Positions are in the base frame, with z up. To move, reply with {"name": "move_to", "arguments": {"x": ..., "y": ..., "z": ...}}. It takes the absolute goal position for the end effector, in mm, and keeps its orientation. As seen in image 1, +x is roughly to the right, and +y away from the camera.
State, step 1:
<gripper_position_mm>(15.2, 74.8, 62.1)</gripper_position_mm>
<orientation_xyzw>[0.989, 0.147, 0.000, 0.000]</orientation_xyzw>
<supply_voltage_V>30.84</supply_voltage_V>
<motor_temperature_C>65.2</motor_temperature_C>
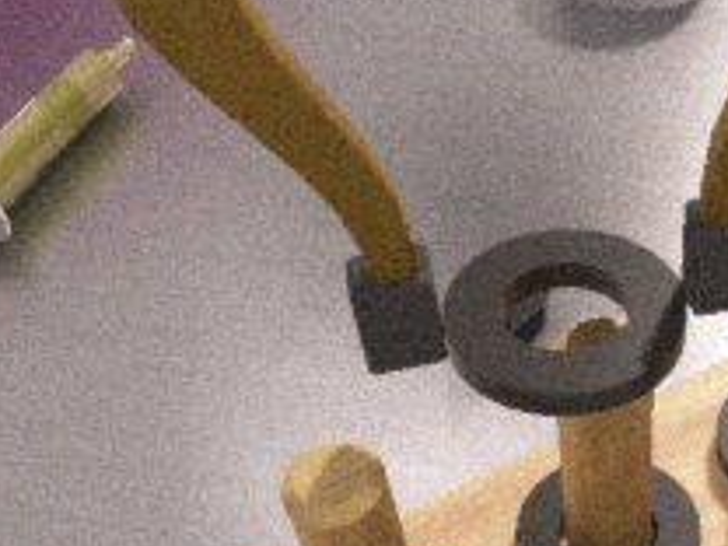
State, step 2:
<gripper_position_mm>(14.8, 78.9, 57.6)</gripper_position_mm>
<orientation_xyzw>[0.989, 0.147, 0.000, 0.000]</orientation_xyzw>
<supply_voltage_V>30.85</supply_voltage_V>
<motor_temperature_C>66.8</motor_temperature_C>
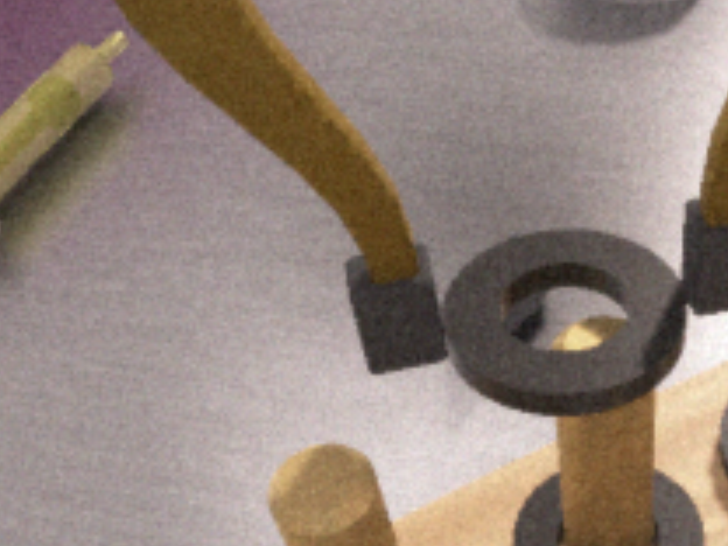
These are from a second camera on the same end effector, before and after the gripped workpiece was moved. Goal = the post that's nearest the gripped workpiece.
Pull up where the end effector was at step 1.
(15.2, 74.8, 62.1)
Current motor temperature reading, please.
66.8 C
